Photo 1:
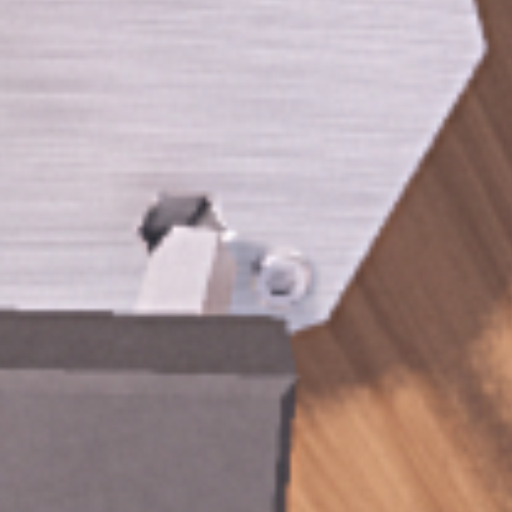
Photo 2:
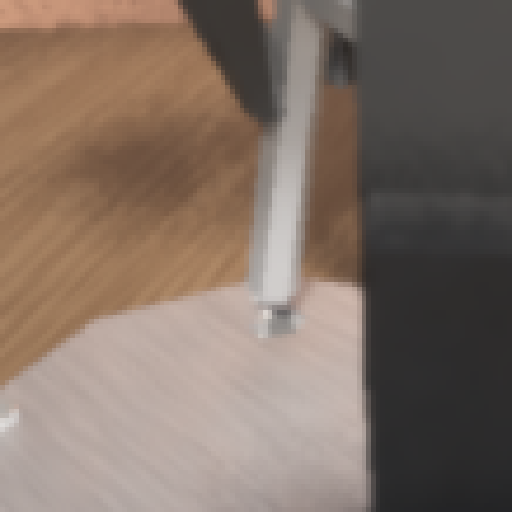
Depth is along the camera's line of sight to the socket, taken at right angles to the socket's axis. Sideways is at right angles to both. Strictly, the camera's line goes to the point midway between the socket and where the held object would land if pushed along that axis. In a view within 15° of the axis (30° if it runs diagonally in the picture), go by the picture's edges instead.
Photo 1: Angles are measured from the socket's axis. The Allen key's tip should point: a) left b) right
a
